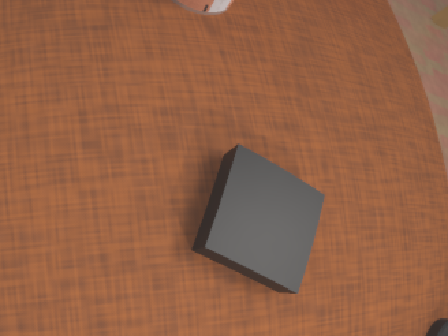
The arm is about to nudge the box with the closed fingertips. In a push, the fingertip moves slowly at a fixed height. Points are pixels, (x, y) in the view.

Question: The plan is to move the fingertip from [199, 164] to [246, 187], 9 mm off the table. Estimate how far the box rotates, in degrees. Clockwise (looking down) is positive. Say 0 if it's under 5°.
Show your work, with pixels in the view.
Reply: In the view, it goes mostly right.
The center of mass is at [262, 221]. Projected to the push's height, it's at [258, 222].
The push's line passes above the center of mass.
Pushing right, above the center of mass, turns it clockwise.
Answer: 14
